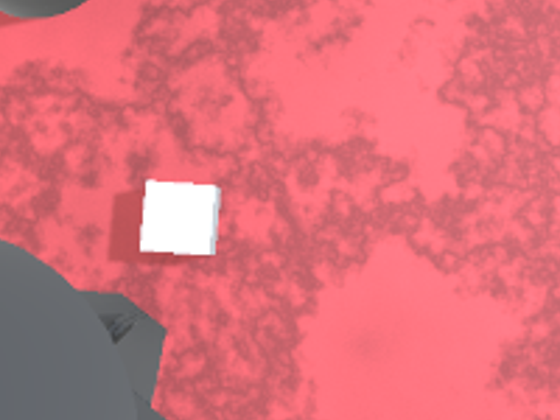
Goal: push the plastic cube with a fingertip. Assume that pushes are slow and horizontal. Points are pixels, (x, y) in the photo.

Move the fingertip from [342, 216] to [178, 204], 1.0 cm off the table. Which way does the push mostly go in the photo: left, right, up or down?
left

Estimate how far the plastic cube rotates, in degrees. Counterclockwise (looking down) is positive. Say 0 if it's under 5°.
57
